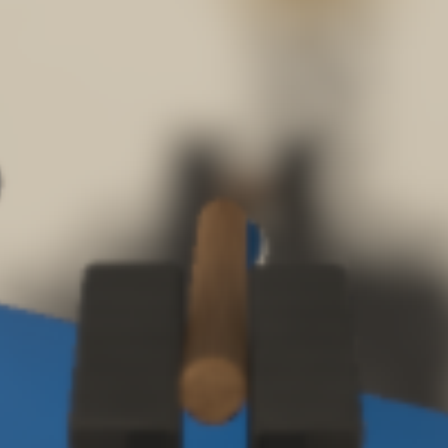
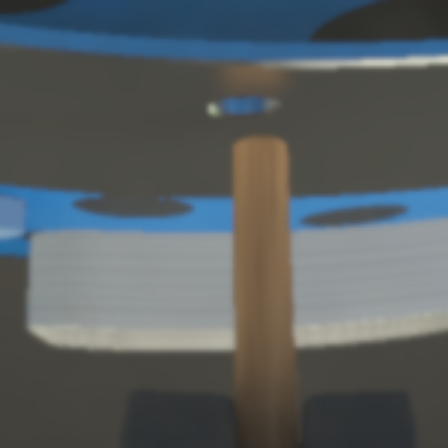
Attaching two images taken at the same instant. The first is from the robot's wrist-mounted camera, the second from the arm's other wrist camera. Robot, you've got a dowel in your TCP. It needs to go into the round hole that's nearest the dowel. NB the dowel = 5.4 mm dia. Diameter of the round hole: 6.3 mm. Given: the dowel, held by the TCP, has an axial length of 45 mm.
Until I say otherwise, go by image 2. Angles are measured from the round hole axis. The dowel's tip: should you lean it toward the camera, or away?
toward
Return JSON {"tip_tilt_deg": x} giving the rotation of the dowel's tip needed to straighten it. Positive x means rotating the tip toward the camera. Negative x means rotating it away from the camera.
{"tip_tilt_deg": 5.3}
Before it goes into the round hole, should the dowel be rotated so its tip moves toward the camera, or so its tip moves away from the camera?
It should be rotated so its tip moves toward the camera.
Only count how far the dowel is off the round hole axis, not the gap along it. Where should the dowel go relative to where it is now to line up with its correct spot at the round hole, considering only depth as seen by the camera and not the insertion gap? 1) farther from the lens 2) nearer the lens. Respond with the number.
2
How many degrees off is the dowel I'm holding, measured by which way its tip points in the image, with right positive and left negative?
2.2°
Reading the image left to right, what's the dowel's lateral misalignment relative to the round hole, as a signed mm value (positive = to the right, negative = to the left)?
+1.3 mm
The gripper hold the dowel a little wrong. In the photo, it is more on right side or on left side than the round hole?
Right side
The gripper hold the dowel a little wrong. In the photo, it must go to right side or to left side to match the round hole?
Left side
